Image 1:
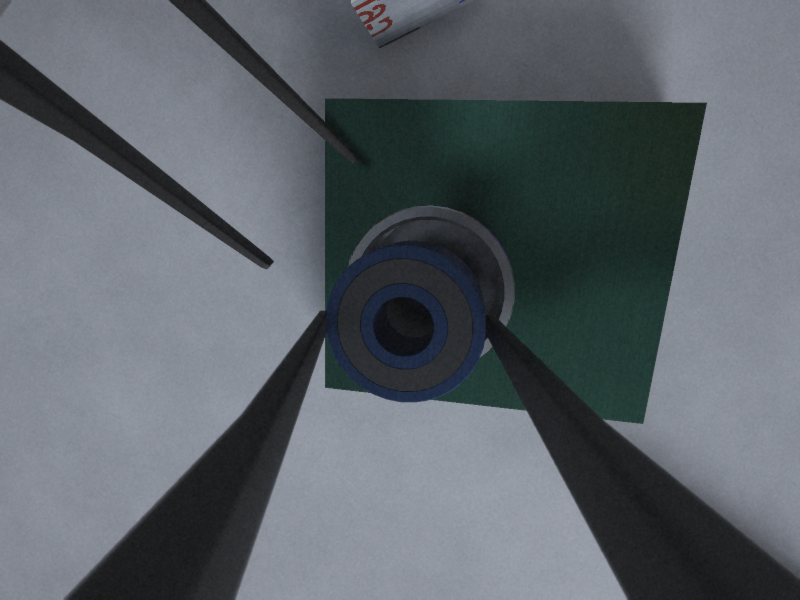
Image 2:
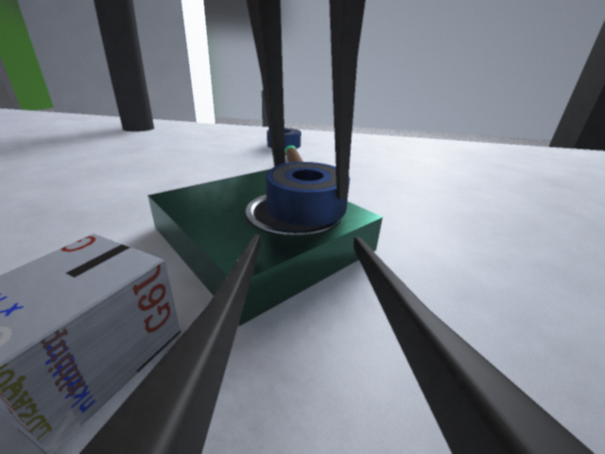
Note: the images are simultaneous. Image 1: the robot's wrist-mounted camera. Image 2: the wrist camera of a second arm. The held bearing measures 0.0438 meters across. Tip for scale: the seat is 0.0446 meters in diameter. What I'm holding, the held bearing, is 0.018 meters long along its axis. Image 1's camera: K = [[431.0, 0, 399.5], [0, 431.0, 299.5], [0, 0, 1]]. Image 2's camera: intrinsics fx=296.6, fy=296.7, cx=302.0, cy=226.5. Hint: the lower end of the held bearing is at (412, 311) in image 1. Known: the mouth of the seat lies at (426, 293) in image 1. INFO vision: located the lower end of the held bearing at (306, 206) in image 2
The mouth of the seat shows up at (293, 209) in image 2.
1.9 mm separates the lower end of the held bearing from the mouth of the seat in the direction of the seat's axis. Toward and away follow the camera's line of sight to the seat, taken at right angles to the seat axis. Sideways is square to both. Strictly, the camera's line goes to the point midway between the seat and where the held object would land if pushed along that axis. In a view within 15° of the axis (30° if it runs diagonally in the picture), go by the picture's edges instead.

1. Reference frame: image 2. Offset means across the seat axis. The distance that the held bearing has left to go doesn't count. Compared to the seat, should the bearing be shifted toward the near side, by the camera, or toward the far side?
Toward the near side, 1 mm.
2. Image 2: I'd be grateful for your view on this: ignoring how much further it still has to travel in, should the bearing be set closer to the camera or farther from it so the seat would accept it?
closer
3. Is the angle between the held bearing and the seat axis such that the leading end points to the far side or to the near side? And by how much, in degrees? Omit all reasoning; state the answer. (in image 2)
Far side, 2°
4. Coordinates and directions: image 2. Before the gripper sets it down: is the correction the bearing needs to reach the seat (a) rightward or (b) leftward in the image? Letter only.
b
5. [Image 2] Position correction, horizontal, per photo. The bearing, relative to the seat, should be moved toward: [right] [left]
Left
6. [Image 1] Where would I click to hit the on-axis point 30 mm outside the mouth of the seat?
(414, 320)
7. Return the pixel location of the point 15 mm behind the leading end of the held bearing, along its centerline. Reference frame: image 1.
(405, 324)
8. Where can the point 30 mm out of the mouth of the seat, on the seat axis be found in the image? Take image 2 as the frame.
(295, 155)
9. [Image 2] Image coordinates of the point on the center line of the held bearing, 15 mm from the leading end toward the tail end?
(307, 180)
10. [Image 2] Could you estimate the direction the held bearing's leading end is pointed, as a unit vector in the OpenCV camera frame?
[-0.03, 0.86, 0.51]
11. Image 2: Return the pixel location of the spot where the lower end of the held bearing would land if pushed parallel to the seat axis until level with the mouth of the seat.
(306, 209)
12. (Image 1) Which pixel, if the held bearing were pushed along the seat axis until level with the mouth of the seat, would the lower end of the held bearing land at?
(413, 310)
